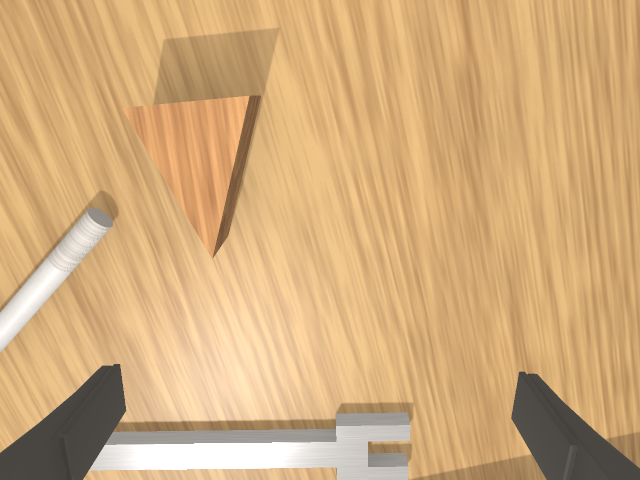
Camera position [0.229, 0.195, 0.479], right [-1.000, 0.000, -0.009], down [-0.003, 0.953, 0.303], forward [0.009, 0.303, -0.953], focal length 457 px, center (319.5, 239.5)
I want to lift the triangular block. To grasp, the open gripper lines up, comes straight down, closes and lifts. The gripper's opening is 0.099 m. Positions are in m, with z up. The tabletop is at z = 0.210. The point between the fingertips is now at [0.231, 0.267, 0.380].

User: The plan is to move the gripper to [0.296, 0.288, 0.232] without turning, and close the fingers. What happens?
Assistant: The fingers miss it, and close on air.

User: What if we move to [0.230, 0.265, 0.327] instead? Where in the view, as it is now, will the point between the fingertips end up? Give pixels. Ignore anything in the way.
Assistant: [322, 295]

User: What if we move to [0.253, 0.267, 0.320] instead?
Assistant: [262, 292]
